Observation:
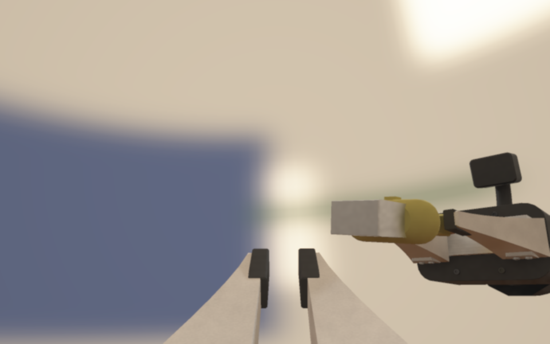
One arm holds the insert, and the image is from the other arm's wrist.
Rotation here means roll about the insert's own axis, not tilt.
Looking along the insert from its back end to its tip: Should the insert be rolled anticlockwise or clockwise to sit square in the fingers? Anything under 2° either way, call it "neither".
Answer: Clockwise
